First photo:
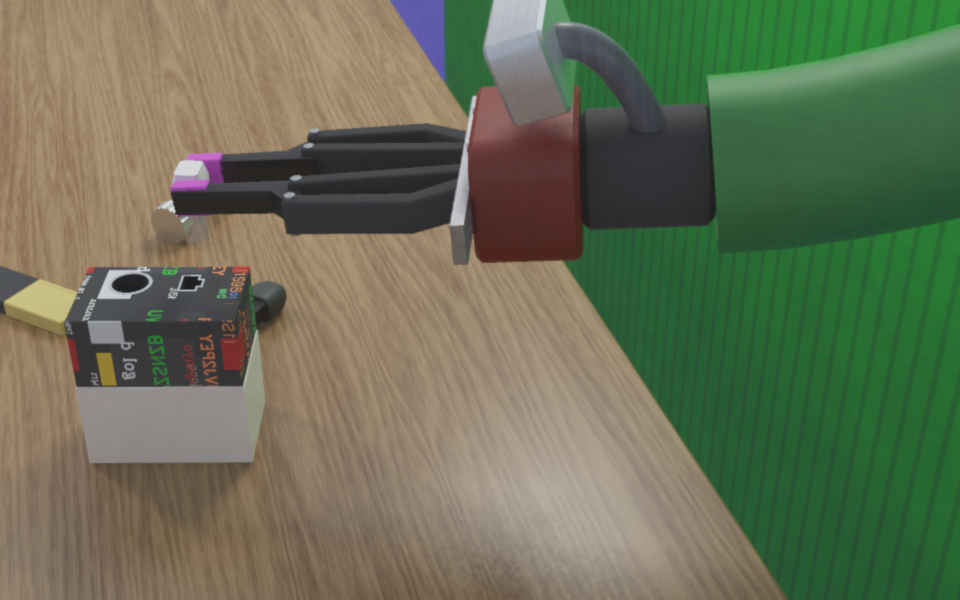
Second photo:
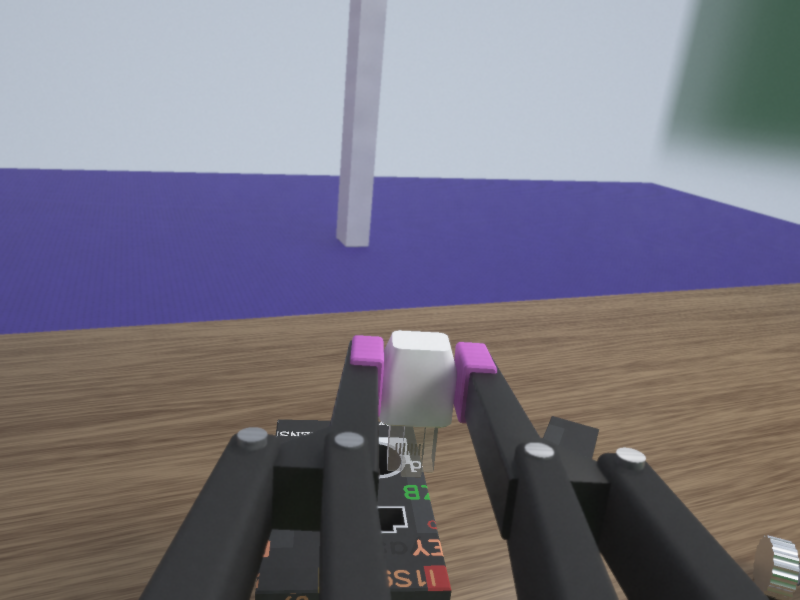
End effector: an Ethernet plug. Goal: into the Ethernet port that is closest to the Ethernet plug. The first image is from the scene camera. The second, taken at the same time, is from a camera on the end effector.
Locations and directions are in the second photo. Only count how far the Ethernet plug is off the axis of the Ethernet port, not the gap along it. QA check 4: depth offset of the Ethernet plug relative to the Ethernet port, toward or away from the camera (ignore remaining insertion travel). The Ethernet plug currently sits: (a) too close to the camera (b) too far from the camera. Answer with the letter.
a
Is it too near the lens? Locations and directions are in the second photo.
Yes
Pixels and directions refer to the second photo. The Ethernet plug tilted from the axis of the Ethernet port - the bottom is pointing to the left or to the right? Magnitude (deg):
Right, 1°
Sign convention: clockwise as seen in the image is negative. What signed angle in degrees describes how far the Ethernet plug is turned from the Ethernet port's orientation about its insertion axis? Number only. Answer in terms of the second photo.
-4
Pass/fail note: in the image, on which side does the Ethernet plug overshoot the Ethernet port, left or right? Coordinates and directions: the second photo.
Right
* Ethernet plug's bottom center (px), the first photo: (197, 236)
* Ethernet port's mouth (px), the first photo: (189, 283)
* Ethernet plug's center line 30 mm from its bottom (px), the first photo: (189, 177)
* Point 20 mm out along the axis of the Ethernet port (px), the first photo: (184, 244)
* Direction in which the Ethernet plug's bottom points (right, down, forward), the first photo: [0.00, 0.83, 0.56]
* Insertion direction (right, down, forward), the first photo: [0.00, 0.84, 0.54]
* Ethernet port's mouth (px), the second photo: (381, 516)
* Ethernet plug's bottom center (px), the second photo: (409, 464)
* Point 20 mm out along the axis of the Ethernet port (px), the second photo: (388, 455)
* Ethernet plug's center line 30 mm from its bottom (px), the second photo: (419, 358)
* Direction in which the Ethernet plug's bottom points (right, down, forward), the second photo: [-0.07, 0.93, 0.35]
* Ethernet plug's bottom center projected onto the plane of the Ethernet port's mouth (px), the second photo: (402, 530)
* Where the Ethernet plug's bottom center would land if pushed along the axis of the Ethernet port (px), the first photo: (203, 277)
